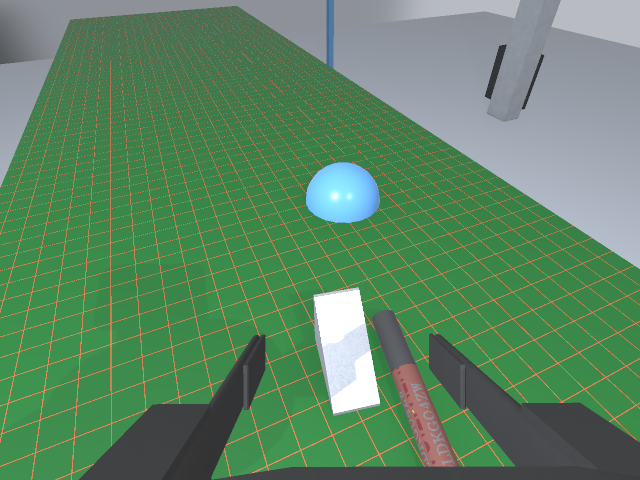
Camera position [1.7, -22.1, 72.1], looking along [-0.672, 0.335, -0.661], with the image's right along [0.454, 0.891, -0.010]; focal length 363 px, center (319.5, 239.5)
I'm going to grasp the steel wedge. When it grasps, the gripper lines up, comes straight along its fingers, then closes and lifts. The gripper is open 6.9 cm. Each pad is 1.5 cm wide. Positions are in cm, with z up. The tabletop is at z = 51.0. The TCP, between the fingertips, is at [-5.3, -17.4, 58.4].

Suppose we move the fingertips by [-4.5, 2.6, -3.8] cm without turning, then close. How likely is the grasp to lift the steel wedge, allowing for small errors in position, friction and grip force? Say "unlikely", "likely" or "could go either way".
could go either way

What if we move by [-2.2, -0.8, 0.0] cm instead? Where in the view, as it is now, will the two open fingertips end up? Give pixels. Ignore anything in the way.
[231, 321] and [382, 320]

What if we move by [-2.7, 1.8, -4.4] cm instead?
[287, 343] and [408, 342]

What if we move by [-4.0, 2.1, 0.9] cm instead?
[274, 261] and [412, 260]

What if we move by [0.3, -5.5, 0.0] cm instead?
[129, 418] and [316, 417]
